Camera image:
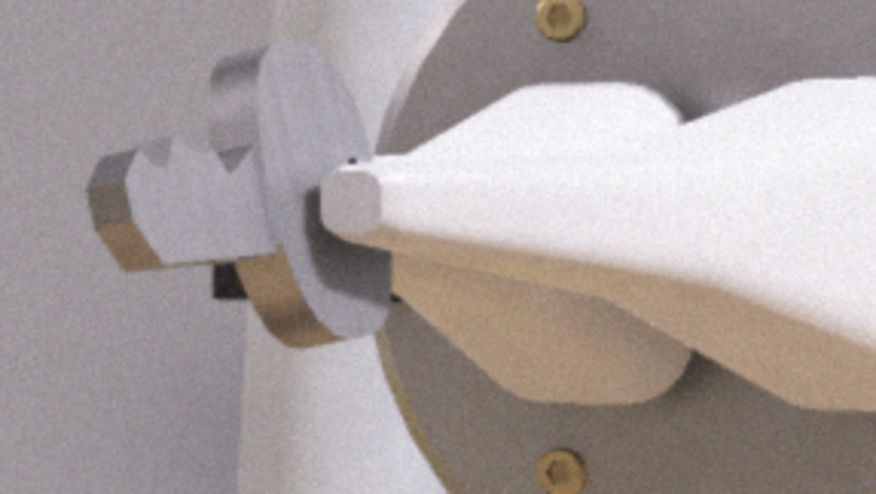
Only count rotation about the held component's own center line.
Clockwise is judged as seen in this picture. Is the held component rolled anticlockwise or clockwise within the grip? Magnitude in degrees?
anticlockwise, 12°
